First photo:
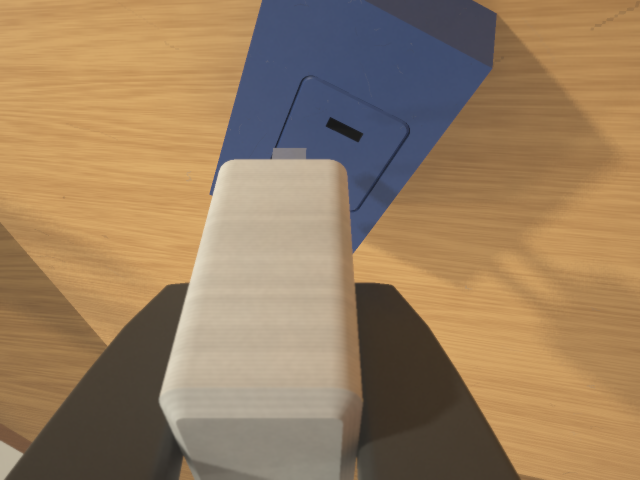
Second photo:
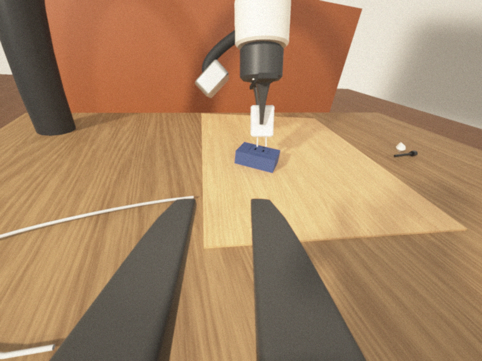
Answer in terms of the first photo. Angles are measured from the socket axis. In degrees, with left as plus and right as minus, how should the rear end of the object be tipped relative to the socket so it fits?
+12.6°
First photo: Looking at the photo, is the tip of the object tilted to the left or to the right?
To the left.
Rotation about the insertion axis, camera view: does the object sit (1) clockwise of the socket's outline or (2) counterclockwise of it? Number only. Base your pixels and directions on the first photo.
2
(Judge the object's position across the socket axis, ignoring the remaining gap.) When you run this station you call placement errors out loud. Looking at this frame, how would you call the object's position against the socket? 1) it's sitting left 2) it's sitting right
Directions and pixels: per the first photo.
1
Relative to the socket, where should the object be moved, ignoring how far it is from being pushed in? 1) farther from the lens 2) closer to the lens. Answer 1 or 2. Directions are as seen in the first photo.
2
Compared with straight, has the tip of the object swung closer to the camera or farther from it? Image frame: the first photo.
farther
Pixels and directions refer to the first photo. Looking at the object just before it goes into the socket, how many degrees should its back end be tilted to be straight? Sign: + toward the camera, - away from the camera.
-10.2°
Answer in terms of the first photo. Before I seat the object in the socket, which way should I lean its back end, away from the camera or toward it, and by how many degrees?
Away from the camera, by 10.2 degrees.
